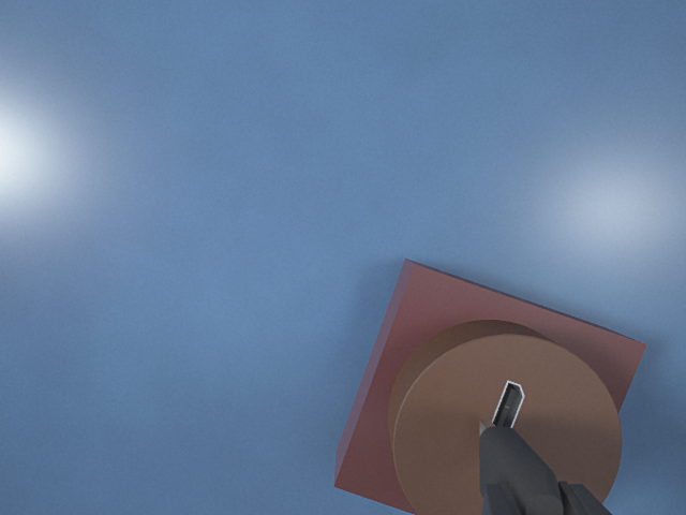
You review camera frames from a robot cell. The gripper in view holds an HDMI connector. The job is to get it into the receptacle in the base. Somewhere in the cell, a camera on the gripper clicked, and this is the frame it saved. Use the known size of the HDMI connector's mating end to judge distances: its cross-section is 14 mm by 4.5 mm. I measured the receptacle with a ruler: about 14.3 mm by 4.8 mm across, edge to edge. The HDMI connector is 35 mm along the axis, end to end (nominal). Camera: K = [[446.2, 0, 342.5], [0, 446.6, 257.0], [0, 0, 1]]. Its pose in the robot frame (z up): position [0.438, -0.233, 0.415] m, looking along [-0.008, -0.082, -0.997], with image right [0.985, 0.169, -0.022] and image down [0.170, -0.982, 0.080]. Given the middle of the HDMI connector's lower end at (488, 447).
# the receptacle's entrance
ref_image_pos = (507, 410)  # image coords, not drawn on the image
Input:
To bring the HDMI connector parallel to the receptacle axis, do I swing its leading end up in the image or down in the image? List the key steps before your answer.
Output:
Leading end at (488, 447)
20 mm back along its center line: (515, 487)
If it were straight, that would be at (517, 496)
The difference has a component of 8.9 px up in the image
At about 4.59 px/mm, that's 8.9 / 4.59 = 1.9 mm
Its back end leans asin(1.9 / 20) = 5° that way, so its leading end points down in the image
Final answer: Up
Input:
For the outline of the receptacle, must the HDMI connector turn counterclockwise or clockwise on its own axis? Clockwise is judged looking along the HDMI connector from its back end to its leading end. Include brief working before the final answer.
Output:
Across its leading end, its midline runs from (479, 447) to (497, 448)
Matched to the receptacle, that would run from (479, 444) to (497, 450)
So it's rolled about 19° counterclockwise
Final answer: Clockwise
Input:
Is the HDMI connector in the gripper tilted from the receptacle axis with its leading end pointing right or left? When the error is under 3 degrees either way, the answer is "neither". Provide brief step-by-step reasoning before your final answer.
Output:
Leading end at (488, 447)
20 mm back along its center line: (515, 487)
If it were straight, that would be at (517, 496)
The difference has a component of 2.4 px left
At about 4.84 px/mm, that's 2.4 / 4.84 = 0.5 mm
Its back end leans asin(0.5 / 20) = 1° that way, so its leading end points right
Final answer: neither
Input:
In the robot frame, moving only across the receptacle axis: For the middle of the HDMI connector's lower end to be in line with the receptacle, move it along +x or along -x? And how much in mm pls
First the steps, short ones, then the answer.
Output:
Move right ≈ 5.9 mm, along [0.99, 0.17, 0.00]
Move down in the image ≈ -7.9 mm, along [0.17, -0.99, 0.00]
x: 5.9 × 0.99 + -7.9 × 0.17 = 4.5 mm
Final answer: 4.5 mm +x
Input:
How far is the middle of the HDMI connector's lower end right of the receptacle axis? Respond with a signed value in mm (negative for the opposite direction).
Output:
-5.9
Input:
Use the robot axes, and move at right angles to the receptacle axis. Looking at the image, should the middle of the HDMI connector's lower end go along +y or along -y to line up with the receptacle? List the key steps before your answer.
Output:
Move right ≈ 5.9 mm, along [0.99, 0.17, 0.00]
Move down in the image ≈ -7.9 mm, along [0.17, -0.99, 0.00]
y: 5.9 × 0.17 + -7.9 × -0.99 = 8.8 mm
Final answer: +y
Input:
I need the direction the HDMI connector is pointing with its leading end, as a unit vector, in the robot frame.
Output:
[0.04, -0.09, -1.00]
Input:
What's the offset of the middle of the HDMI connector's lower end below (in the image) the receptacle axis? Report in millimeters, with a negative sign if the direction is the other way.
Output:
7.9
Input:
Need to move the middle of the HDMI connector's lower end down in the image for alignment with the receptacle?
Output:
No
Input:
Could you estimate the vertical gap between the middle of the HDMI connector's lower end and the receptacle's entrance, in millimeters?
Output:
4.2
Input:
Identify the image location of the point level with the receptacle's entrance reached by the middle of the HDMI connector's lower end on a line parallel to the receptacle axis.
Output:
(483, 439)
